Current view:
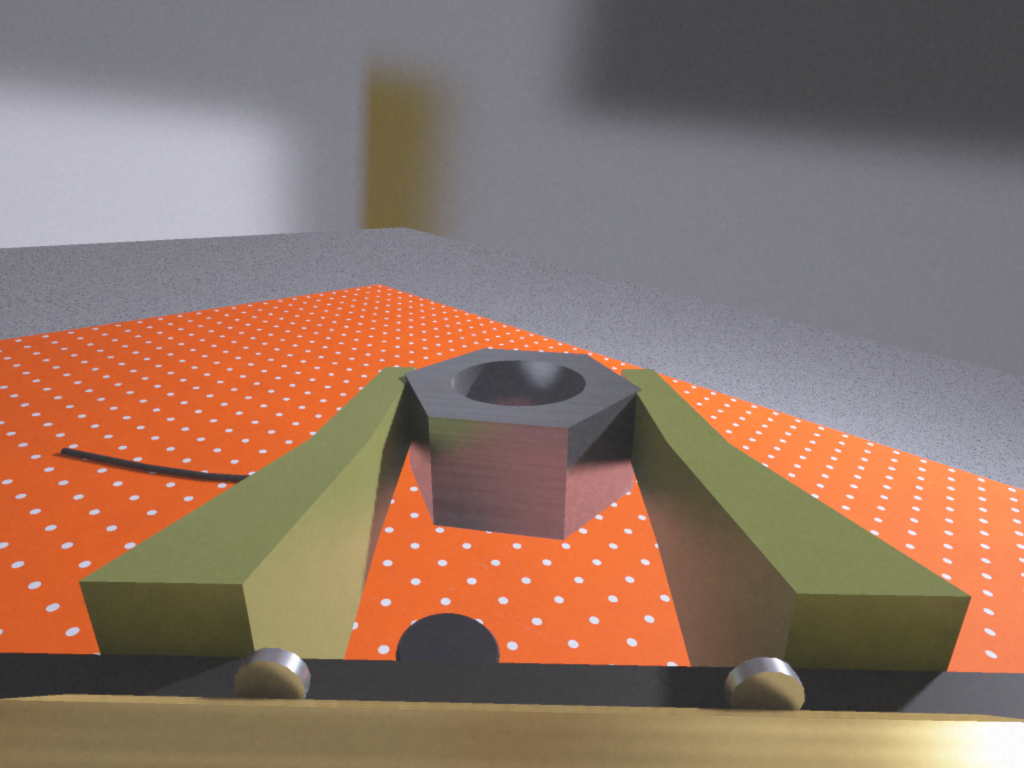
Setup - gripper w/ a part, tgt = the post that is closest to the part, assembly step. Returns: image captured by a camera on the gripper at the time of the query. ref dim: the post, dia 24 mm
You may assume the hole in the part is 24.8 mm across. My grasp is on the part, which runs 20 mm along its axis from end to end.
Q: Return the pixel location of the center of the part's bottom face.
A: (517, 478)

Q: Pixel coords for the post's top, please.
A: (448, 648)

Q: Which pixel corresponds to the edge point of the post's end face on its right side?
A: (497, 654)

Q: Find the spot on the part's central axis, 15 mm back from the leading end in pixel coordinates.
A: (518, 407)

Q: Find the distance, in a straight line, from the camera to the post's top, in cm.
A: 14.6 cm

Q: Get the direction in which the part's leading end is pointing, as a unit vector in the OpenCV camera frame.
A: [0.00, 0.94, 0.35]

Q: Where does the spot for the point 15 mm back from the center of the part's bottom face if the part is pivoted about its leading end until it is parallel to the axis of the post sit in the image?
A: (527, 409)

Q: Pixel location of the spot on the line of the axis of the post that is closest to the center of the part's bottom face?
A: (466, 475)

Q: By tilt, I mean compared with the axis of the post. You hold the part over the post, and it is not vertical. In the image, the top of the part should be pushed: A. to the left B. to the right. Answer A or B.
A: B

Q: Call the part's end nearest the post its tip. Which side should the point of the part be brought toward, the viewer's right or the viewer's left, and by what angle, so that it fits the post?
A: The viewer's left, 7°

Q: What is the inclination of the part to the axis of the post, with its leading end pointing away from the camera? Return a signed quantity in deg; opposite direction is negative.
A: -2

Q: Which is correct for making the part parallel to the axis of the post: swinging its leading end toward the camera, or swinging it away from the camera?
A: Away

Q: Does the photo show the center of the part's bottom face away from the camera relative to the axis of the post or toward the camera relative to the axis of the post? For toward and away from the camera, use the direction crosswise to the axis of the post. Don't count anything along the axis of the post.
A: Away

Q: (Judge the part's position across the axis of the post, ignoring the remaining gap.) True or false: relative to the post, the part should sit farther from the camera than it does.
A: False
